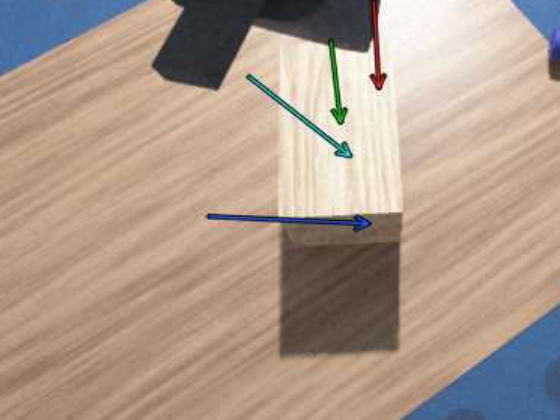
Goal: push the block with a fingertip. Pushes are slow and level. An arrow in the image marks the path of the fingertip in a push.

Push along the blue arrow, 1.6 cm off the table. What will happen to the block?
It slides, and turns counterclockwise by about 45° (seen from above).
